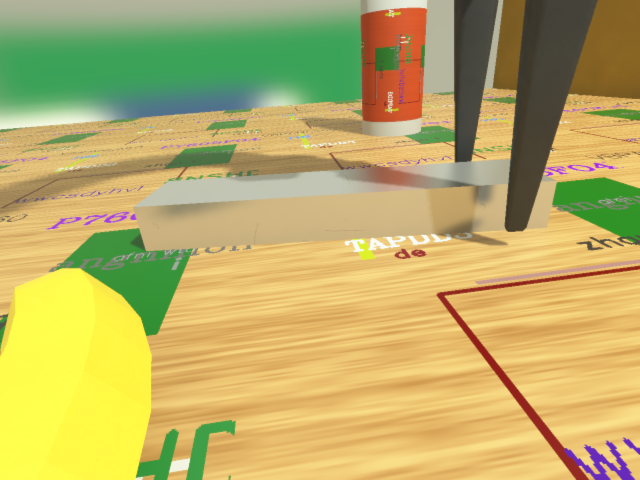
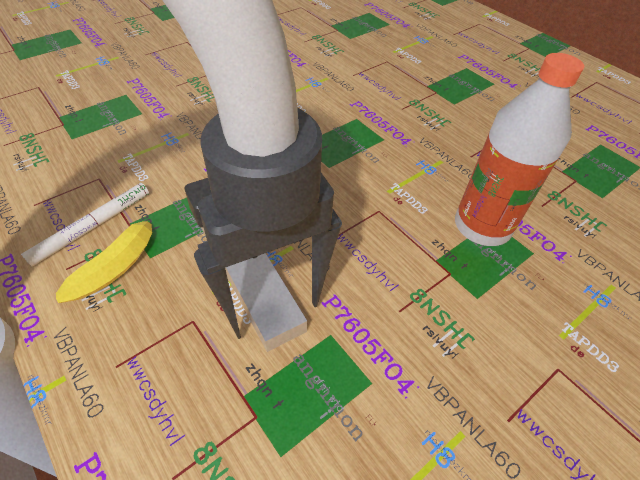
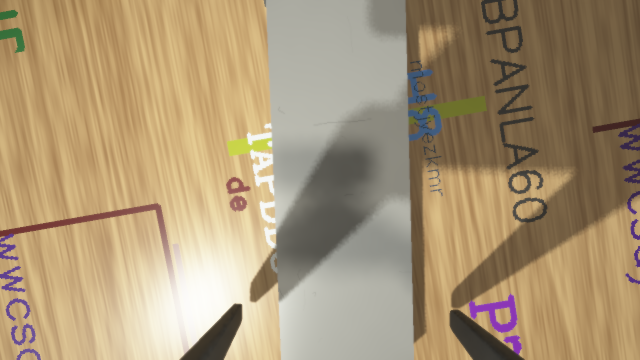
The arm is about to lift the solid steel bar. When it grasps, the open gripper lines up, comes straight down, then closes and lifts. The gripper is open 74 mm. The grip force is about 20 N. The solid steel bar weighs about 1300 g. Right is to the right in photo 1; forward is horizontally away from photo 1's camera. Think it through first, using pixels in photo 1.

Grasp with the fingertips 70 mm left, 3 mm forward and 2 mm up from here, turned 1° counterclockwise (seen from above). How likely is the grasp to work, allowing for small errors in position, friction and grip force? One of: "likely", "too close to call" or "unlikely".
Open fingertips: (342, 231) and (341, 181)
Their height above the table: 10 mm
Way in: clear.
The fingers overlap it by 12 mm from their tips.
Width at the pads: 41 mm
Once gripped, the pads press on it head-on.
Weight: about 1300 g
Center of mass: (339, 202), 1 mm horizontally from the middle of where it's gripped
The pads can hold that.
Answer: likely
